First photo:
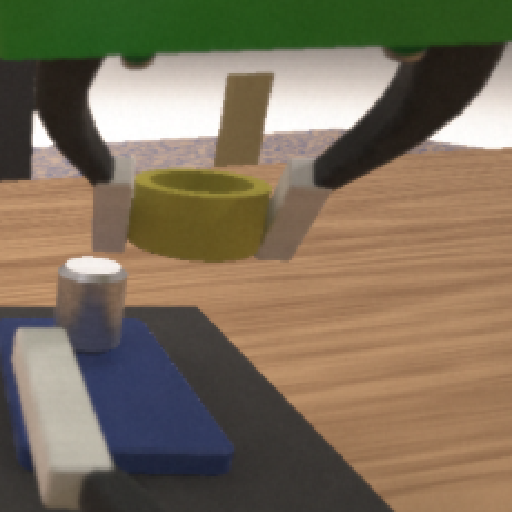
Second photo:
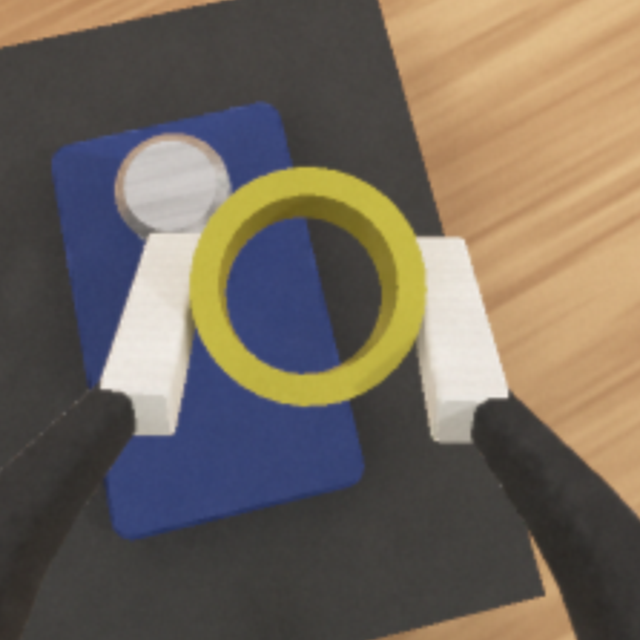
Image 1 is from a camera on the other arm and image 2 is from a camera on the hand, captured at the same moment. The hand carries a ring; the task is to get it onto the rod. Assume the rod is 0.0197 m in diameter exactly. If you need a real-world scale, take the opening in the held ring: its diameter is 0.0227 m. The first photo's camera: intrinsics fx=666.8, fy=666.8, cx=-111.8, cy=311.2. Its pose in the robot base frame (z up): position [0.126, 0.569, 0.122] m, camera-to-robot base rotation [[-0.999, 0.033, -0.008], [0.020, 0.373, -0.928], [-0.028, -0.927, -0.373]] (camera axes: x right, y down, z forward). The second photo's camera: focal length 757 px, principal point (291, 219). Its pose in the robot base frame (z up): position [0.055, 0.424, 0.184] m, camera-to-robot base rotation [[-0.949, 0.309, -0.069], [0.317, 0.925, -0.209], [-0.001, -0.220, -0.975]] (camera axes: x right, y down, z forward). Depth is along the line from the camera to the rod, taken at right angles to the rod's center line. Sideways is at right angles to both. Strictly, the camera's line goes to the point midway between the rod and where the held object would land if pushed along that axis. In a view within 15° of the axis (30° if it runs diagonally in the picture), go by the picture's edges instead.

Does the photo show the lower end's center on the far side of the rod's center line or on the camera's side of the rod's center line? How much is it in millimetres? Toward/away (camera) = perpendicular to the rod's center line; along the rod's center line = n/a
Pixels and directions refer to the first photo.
18.9 mm to the camera's side
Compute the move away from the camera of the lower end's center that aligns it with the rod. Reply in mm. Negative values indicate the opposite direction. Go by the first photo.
18.9
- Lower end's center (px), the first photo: (190, 242)
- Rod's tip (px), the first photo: (92, 265)
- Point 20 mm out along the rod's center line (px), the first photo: (99, 197)
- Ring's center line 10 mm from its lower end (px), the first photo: (197, 202)
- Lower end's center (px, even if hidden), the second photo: (303, 294)
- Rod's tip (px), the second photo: (170, 184)
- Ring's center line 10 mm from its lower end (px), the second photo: (306, 287)
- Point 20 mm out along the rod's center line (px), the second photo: (148, 148)
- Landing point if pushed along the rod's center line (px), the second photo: (302, 305)
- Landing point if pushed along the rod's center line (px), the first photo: (182, 295)
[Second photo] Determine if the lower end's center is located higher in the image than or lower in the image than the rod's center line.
Lower
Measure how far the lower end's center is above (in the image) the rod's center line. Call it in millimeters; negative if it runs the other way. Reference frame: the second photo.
-20.3
